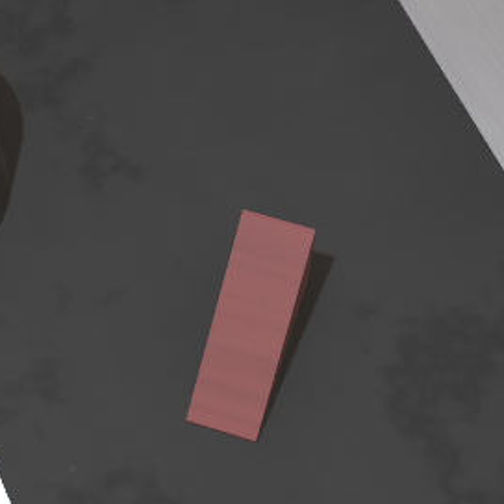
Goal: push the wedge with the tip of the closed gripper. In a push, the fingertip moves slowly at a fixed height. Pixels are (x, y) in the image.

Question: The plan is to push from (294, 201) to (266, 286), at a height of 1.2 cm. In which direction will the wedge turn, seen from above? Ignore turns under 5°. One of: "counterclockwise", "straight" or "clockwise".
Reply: straight
